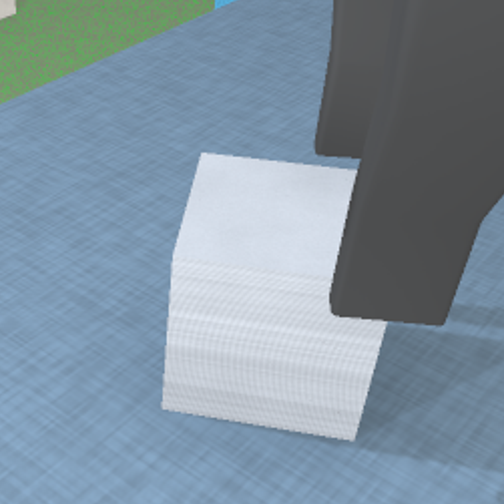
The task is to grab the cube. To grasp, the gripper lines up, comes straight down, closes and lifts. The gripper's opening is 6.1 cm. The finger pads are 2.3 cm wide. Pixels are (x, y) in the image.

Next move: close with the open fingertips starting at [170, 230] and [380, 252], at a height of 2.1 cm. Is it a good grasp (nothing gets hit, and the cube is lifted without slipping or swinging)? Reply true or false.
true
